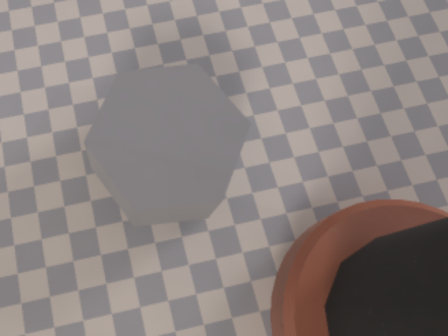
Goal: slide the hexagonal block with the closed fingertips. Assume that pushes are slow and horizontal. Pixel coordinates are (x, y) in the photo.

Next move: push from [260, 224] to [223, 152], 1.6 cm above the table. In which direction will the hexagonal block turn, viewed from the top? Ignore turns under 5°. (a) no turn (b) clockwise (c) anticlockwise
c
